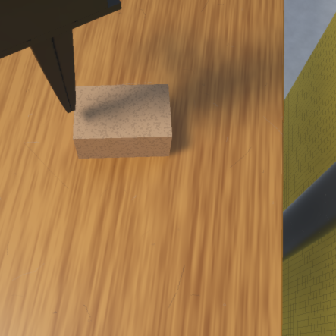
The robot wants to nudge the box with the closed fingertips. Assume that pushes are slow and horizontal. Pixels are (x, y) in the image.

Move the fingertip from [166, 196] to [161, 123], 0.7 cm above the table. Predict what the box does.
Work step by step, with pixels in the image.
In the image, it goes mostly up.
The center of mass is at [122, 121]. Projected to the push's height, it's at [123, 128].
The push's line passes right of the center of mass.
Pushing up, right of the center of mass, turns it counterclockwise.
Answer: It slides, and turns counterclockwise by about 35° (seen from above).
